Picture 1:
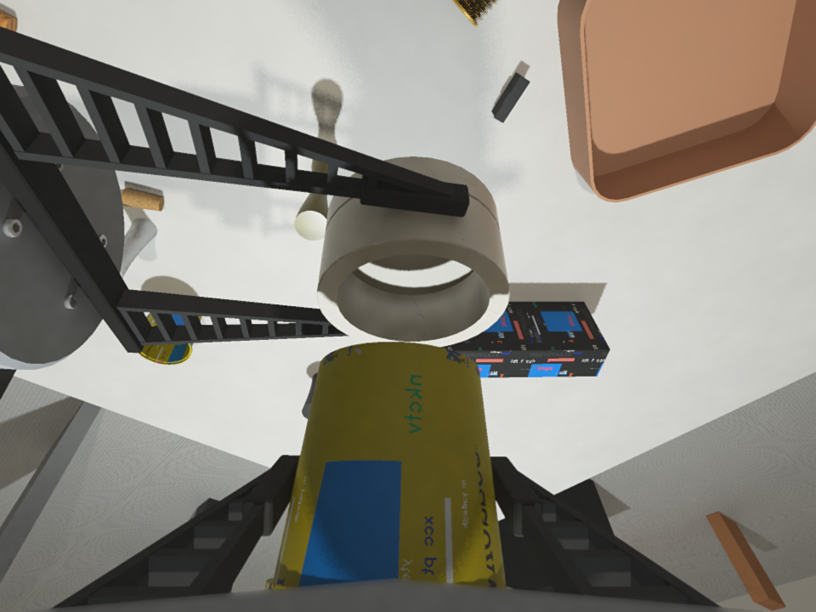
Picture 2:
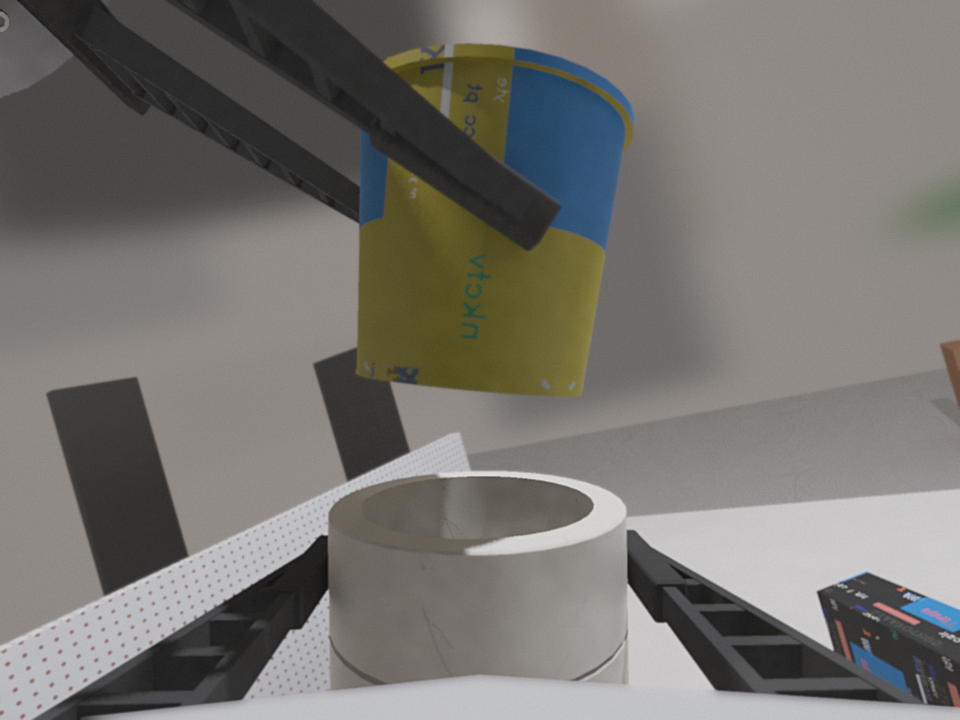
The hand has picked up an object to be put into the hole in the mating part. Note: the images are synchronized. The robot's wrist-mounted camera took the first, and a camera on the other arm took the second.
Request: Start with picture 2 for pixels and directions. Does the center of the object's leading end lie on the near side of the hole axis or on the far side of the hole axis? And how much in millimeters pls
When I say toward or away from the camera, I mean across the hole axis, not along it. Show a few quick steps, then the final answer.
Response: Picture 2: leading end at (469, 383), hole at (477, 500)
Picture 1: leading end at (399, 373), hole at (413, 304)
Let g be the gap along the axis, d the offset away from picture 2's camera, and s the offset to the right in picture 2
s ≈ -1.3 mm
In picture 2 it looks 23.7 mm out along the axis: 0.97 g + 0.25 d = 23.7
In picture 1 it looks -4.1 mm across the axis (right is positive): 0.98 d - 0.18 s = -4.1
Solving: g = 25.6 mm, d = -4.4 mm
Answer: 4.4 mm to the near side
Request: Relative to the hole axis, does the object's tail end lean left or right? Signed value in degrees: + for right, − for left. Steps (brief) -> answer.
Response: Leading end at (469, 383)
50 mm back along its center line: (491, 143)
If it were straight, that would be at (466, 144)
The difference has a component of 25.7 px right
At about 4.79 px/mm, that's 25.7 / 4.79 = 5.4 mm
Its tail end leans asin(5.4 / 50) = 6° that way, so its leading end points left
Answer: +6
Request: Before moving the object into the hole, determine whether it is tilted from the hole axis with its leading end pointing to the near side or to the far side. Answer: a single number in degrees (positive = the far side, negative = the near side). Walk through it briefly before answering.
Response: Leading end at (469, 383)
50 mm back along its center line: (491, 143)
If it were straight, that would be at (466, 144)
The difference has a component of 1.7 px to the near side
At about 2.03 px/mm, that's 1.7 / 2.03 = 0.8 mm
Its tail end leans asin(0.8 / 50) = 1° that way, so its leading end points to the far side
Answer: +1
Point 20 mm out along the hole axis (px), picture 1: (413, 359)
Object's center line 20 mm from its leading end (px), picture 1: (396, 444)
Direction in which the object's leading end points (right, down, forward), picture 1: [0.03, -0.88, 0.47]
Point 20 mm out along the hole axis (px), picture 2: (475, 408)
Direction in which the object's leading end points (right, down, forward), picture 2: [-0.09, 1.00, 0.01]
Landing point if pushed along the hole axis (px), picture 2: (471, 506)
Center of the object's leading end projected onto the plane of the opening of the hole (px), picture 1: (400, 300)
